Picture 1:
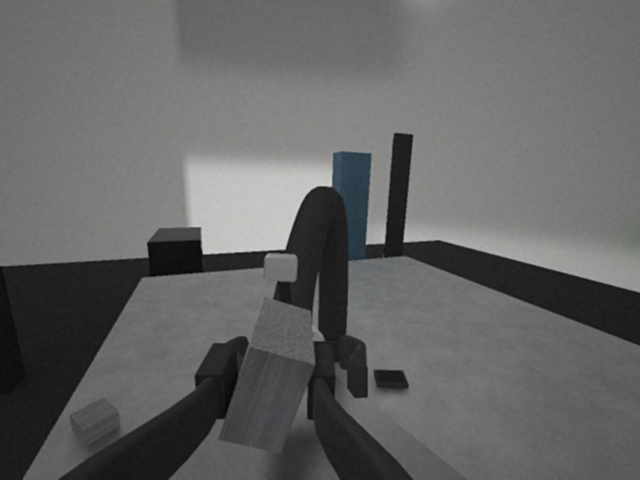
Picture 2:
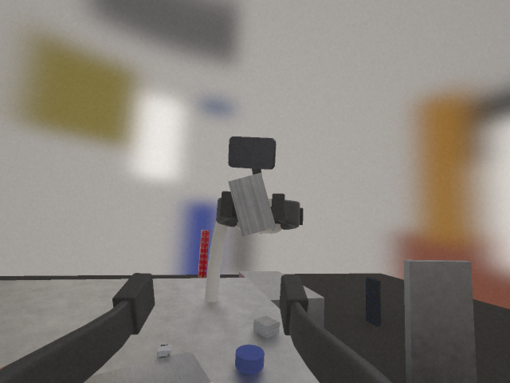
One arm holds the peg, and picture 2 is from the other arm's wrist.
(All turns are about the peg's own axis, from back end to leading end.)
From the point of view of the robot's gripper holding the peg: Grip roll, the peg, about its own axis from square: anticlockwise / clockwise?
clockwise

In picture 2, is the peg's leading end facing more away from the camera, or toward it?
toward

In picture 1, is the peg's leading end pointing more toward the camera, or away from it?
away

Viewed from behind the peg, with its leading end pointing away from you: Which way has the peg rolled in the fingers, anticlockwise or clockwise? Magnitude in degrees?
clockwise, 18°
